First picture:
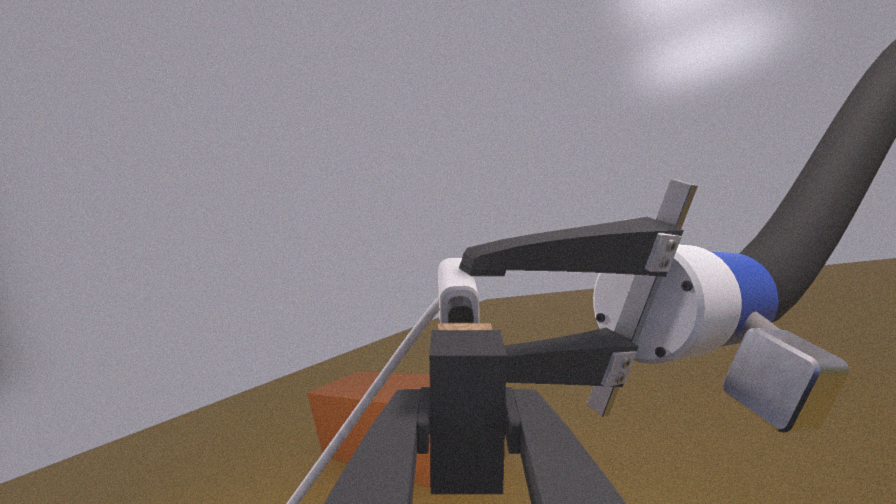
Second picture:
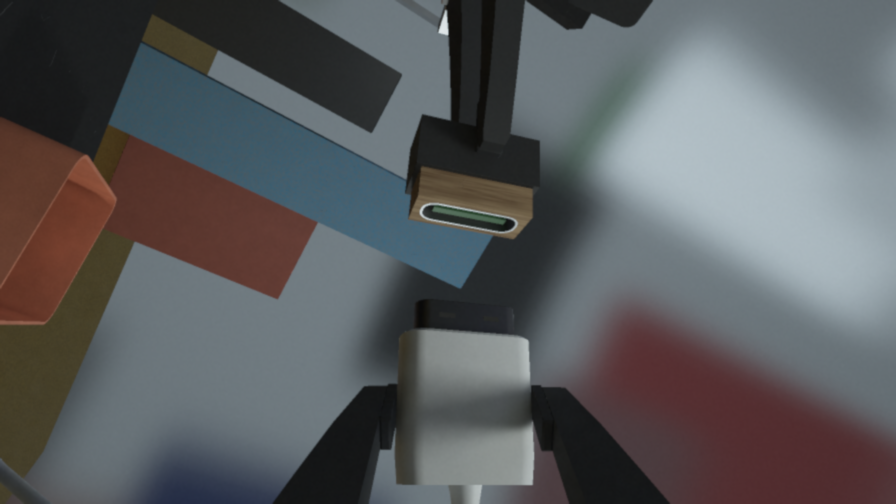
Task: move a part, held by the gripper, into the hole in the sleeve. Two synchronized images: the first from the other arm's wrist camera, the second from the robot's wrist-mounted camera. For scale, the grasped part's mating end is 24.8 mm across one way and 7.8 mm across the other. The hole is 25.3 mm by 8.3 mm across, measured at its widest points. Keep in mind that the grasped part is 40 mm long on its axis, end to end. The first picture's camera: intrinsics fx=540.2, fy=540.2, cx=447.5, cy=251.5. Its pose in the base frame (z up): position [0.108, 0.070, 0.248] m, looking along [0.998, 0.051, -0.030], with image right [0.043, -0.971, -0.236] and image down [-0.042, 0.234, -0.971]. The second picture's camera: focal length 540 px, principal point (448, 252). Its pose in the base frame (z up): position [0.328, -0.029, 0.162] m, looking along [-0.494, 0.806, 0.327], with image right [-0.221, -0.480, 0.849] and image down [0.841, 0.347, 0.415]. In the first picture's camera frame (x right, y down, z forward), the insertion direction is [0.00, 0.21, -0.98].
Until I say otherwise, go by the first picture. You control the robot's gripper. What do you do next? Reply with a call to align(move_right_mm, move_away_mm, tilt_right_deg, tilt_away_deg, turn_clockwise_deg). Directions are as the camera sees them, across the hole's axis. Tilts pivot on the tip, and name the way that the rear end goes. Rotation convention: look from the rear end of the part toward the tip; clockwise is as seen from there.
align(0.0, 0.0, 2, 4, -2)
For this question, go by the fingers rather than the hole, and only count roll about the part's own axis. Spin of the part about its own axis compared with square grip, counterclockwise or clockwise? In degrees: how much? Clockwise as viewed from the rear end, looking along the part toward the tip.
Clockwise, 17°
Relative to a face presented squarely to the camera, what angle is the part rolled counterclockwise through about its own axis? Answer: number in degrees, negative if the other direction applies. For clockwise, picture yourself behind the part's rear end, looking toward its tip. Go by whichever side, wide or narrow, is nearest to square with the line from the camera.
6
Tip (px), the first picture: (461, 342)
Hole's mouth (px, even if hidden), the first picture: (464, 378)
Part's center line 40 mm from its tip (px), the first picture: (455, 295)
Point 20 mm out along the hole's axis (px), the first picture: (462, 348)
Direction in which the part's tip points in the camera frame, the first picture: [0.04, 0.28, -0.96]
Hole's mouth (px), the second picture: (469, 218)
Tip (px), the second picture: (464, 306)
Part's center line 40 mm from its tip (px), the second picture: (465, 483)
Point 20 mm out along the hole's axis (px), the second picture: (465, 288)
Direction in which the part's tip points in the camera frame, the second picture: [0.01, -0.93, 0.38]
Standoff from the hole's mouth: 24.8 mm
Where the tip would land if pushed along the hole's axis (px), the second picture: (469, 218)
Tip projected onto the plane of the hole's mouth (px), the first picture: (464, 378)
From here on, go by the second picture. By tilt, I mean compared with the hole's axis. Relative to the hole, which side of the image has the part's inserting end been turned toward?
Left
